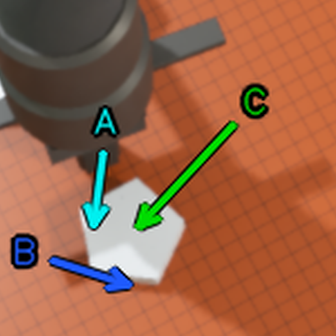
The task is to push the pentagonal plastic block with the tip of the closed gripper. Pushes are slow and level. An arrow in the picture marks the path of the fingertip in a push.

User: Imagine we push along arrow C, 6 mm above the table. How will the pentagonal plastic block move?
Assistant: It slides along with almost no turn.
